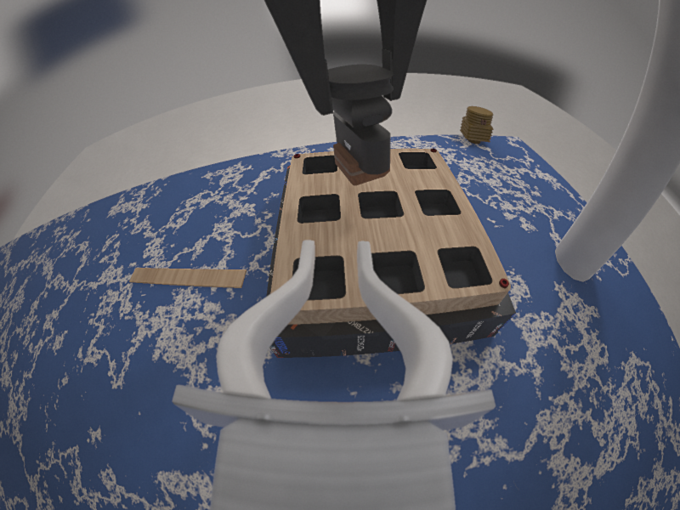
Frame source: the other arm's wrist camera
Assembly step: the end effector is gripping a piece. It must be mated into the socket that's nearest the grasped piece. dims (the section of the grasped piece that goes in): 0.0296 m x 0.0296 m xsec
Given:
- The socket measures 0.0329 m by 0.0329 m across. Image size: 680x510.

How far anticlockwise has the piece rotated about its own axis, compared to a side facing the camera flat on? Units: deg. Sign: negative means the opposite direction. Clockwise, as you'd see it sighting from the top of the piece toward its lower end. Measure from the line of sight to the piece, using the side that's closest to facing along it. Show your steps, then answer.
Across its lower end, its midline runs from (346, 176) to (377, 166)
Square to the camera, that would run from (344, 172) to (380, 170)
So it's rolled about 25° anticlockwise
Answer: 25
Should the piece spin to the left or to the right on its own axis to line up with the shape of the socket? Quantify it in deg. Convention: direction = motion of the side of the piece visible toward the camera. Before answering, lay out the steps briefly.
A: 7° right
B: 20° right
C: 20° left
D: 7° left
Across its lower end, its midline runs from (346, 176) to (377, 166)
Matched to the socket, that would run from (344, 173) to (379, 170)
So it's rolled about 20° to the right
Answer: C
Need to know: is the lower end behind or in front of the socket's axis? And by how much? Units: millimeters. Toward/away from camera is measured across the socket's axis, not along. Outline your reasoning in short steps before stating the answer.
Lower end at (362, 171), socket at (380, 203)
Gap along the axis ≈ 31.0 mm
Pushed straight in, it lands at (362, 205)
Its miss has a component of 2.0 px toward the viewer
Scale that way ≈ 0.82 px/mm
Offset = 2.0 / 0.82 = 2.4 mm
Answer: In front, 2.4 mm
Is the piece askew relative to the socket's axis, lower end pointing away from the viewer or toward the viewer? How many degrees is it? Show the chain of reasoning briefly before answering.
Lower end at (362, 171)
50 mm back along its center line: (358, 105)
If it were straight, that would be at (361, 104)
The difference has a component of 1.5 px toward the viewer
At about 0.52 px/mm, that's 1.5 / 0.52 = 2.9 mm
Its top leans asin(2.9 / 50) = 3° that way, so its lower end points away from the viewer
Answer: Away, 3°
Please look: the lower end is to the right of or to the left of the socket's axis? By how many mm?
Left, 13.9 mm
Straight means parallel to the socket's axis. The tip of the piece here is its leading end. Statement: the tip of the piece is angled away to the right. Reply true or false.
true
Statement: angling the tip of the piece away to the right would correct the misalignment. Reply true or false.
false
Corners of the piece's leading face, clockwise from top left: (338, 167), (369, 158), (386, 175), (353, 186)
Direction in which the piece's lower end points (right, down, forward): [0.09, 0.60, 0.80]
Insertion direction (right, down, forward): [0.05, 0.64, 0.77]
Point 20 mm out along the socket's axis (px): (381, 182)
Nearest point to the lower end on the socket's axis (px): (382, 170)
